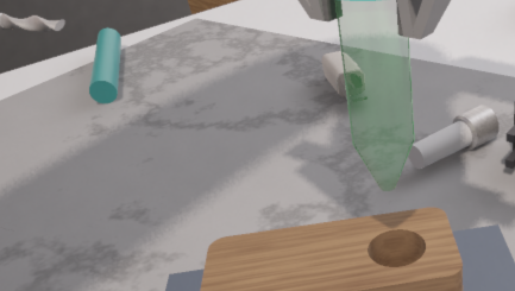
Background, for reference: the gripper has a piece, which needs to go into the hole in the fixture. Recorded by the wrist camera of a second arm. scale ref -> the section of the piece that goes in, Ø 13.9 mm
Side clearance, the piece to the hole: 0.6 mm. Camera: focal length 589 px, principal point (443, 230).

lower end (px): (387, 187)
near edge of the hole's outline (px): (399, 266)
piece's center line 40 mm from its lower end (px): (372, 14)
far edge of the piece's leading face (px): (387, 183)
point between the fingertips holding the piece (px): (369, 25)
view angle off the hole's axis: 50°
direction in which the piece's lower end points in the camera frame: [0.02, 0.81, 0.58]
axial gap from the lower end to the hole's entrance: 19 mm
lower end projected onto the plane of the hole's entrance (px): (394, 250)

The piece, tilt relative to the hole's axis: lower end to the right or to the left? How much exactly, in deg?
left, 1°

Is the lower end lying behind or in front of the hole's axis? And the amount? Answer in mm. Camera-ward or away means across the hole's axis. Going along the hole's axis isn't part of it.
in front, 1 mm

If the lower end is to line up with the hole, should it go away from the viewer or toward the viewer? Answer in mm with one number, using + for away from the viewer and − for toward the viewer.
1

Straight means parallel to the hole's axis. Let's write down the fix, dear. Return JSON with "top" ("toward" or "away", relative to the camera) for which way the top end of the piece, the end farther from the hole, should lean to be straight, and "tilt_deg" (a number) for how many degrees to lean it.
{"top": "toward", "tilt_deg": 3}
